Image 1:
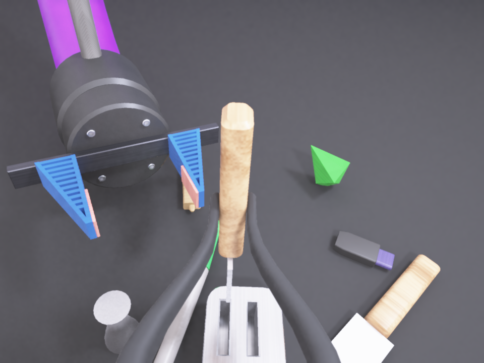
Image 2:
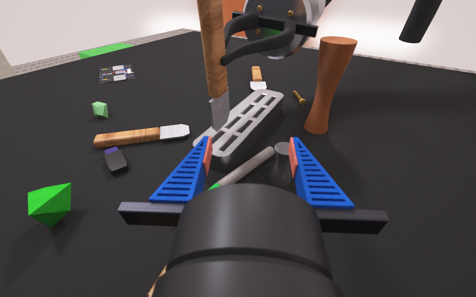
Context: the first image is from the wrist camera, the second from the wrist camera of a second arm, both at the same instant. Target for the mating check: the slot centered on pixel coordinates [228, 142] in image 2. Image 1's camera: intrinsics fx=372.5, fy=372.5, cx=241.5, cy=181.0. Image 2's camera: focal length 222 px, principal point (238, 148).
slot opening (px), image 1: (224, 325)
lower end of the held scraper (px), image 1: (228, 287)
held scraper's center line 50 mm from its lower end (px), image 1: (231, 223)
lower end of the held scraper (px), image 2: (221, 126)
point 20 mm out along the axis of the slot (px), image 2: (228, 125)
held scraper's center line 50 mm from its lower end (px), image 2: (217, 77)
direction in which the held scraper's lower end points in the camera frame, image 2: [0.03, 0.72, 0.69]
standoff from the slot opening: 24.4 mm
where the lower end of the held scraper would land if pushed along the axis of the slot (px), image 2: (222, 147)
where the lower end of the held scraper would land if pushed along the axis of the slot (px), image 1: (226, 308)
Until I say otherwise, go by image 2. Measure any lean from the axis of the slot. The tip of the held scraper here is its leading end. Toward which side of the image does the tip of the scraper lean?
Right
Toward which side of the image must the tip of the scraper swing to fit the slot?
Left
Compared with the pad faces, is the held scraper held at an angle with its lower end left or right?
right
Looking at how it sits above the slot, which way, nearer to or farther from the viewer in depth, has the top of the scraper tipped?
Toward the viewer
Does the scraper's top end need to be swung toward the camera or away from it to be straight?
The top end needs to be swung away from the camera.
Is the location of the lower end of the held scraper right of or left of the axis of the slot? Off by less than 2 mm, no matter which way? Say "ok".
left
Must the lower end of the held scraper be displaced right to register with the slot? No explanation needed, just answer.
yes
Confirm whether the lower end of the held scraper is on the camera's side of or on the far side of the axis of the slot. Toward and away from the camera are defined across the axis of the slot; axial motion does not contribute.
camera's side
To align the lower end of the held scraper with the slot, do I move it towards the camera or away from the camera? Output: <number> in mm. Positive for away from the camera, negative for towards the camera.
8.3
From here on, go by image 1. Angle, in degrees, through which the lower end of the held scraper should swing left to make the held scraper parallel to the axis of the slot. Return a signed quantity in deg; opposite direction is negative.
1
